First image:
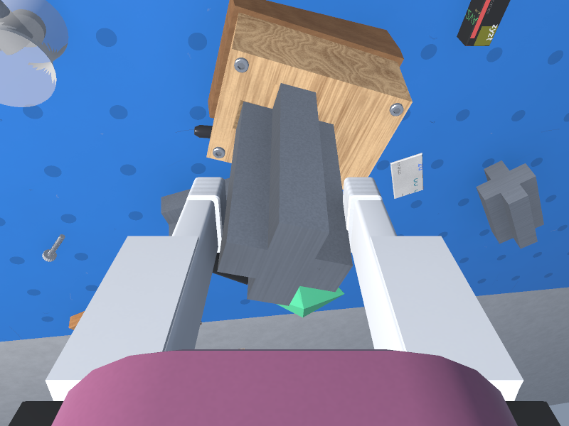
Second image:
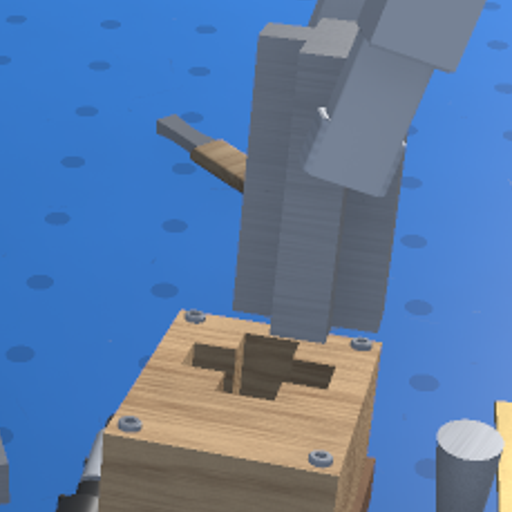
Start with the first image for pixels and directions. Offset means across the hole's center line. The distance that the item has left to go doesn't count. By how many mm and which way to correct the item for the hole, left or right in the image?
2.8 mm left
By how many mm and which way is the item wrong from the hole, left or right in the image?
2.8 mm right
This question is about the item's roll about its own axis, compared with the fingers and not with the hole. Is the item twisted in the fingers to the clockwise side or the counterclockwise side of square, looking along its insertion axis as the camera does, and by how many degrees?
the clockwise side, 17 degrees
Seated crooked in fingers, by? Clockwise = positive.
+17°
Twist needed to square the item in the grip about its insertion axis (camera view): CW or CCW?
CCW
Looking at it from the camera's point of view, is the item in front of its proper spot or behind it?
front
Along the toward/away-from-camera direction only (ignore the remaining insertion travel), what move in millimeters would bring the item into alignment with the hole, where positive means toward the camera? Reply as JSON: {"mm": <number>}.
{"mm": -11.6}
